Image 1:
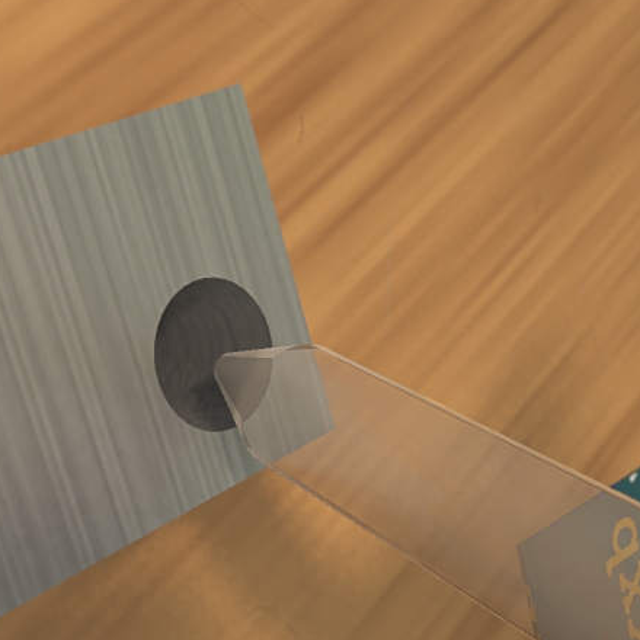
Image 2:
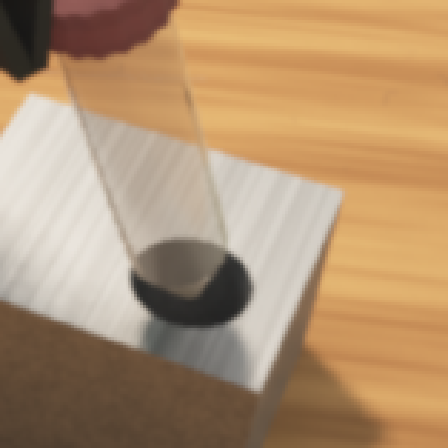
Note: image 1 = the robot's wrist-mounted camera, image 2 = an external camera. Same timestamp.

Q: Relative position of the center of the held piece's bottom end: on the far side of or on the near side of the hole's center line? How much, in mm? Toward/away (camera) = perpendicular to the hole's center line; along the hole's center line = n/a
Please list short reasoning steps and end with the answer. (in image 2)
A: Image 2: tip at [190, 286], hole at [191, 282]
Image 1: tip at [226, 367], hole at [215, 354]
Let g be the gap along the axis, d the offset away from image 2's camera, and s the offset to the right in image 2
s ≈ 0.0 mm
In image 2 it looks -0.6 mm out along the axis: 0.69 g + 0.73 d = -0.6
In image 1 it looks 1.0 mm out along the axis: 0.64 g - 0.38 d + 0.67 s = 1.0
Solving: g = 0.7 mm, d = -1.5 mm
Answer: Near side, 1.5 mm

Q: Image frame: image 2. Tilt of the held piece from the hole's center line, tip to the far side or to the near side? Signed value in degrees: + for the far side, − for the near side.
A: 16

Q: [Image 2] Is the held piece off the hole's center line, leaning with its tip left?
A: No

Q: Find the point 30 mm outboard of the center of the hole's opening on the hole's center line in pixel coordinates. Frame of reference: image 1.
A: [450, 342]

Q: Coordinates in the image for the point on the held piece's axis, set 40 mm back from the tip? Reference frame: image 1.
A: [529, 539]

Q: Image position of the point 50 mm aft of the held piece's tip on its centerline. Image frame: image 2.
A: [118, 52]

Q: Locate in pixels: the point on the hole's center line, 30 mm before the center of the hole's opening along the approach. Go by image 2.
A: [222, 105]

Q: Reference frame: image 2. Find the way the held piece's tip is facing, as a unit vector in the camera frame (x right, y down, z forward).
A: [0.28, 0.53, 0.80]

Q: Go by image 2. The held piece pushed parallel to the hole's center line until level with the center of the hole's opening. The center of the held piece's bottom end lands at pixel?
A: [189, 290]

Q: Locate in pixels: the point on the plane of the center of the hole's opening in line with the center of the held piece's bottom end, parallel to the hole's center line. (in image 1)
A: [221, 367]
